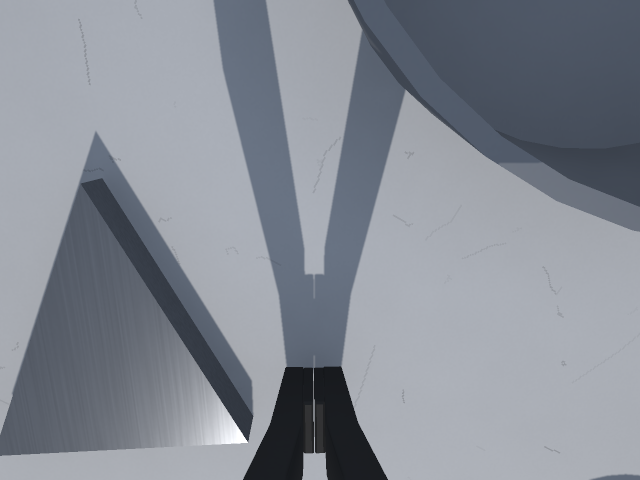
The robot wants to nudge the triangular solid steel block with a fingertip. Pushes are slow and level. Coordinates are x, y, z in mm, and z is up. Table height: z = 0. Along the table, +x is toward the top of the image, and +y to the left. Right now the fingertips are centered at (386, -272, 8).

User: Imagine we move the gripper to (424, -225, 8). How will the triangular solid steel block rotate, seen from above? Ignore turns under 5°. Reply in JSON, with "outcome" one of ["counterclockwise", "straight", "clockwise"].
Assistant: {"outcome": "counterclockwise"}
